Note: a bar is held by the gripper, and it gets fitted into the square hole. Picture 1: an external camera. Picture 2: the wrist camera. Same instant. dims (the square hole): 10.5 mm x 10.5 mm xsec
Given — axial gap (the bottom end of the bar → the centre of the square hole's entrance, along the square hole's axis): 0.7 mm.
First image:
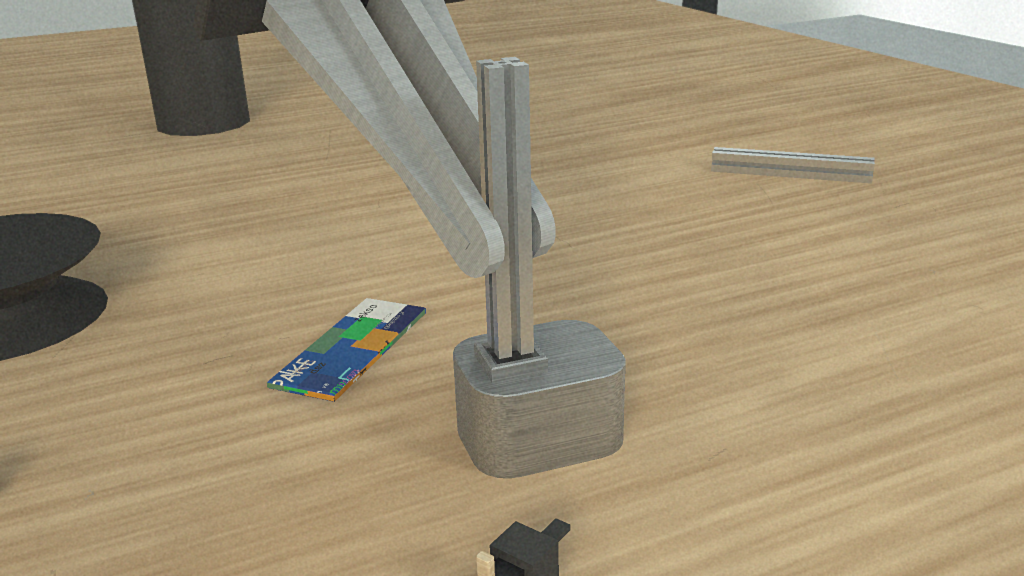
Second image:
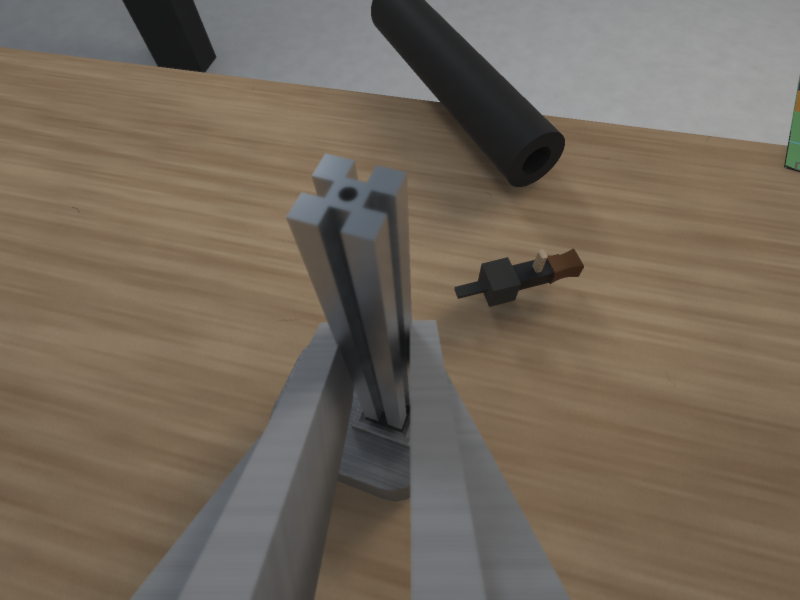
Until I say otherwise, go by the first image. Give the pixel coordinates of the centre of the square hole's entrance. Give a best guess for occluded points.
(510, 349)

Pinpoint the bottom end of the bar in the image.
(510, 347)

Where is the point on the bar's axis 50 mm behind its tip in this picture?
(505, 173)

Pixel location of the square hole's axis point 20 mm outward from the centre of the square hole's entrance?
(508, 283)

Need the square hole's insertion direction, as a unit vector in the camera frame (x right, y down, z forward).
[0.03, 0.90, 0.43]

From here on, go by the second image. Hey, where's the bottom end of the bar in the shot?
(390, 404)

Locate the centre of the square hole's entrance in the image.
(390, 405)

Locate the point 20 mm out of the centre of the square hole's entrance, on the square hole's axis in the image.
(385, 379)

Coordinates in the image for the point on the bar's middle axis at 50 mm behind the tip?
(372, 314)

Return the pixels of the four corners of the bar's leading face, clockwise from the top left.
(379, 381), (414, 393), (401, 429), (365, 416)

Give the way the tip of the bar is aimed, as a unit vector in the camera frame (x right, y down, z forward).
[0.04, 0.50, 0.87]

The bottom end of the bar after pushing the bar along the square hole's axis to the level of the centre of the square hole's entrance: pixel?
(390, 405)

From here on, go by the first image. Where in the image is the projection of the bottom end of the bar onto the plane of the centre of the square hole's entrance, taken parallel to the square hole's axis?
(510, 349)

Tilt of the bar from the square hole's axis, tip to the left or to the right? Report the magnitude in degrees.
0°

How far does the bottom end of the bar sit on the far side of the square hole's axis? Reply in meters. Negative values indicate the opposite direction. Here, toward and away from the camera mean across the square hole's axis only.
0.000

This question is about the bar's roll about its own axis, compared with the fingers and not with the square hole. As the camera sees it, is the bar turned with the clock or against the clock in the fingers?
with

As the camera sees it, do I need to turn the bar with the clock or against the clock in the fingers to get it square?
against
